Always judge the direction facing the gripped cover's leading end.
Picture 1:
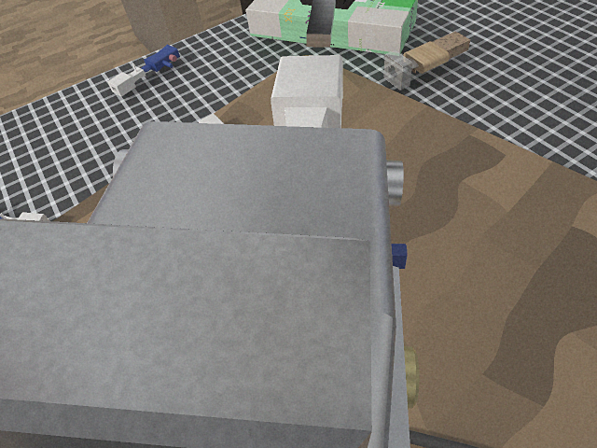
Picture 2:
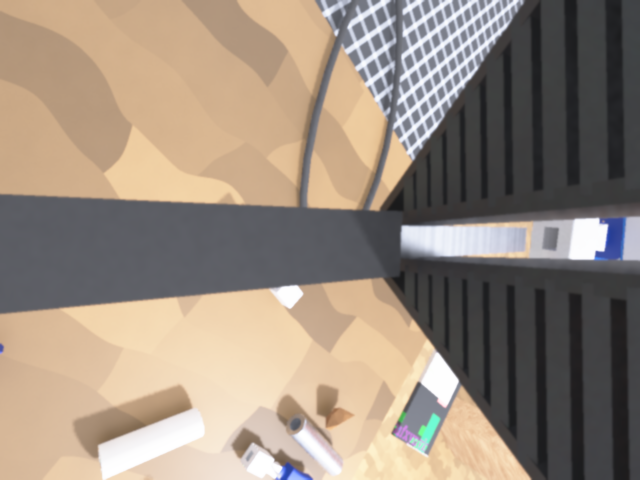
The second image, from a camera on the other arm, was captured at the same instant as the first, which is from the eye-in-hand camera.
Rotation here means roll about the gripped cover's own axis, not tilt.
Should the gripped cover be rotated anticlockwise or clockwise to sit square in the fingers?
anticlockwise
